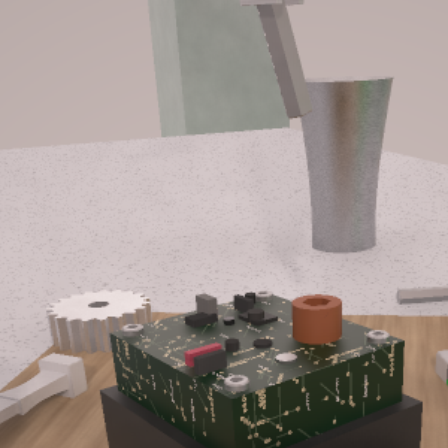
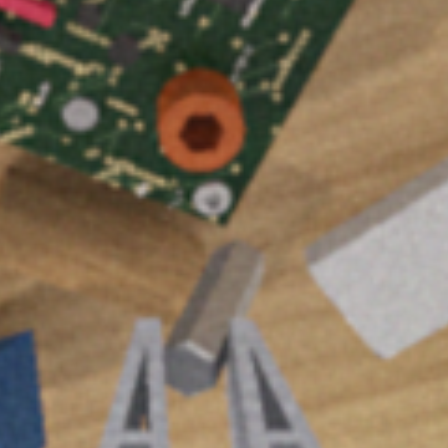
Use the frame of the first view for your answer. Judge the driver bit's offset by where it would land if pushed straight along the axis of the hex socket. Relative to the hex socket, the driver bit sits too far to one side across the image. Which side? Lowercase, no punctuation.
left
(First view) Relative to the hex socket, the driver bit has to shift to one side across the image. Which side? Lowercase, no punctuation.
right
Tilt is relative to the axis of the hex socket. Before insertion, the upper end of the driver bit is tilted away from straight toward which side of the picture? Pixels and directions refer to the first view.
Left
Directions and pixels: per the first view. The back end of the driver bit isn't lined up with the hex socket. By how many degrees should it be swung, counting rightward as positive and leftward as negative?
+14°
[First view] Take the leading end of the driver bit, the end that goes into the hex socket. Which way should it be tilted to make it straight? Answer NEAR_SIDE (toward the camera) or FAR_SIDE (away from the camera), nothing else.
NEAR_SIDE
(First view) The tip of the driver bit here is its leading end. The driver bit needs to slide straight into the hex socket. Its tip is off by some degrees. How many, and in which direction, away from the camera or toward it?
11 degrees, away from the camera.
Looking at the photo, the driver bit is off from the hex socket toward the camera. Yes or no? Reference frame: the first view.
No
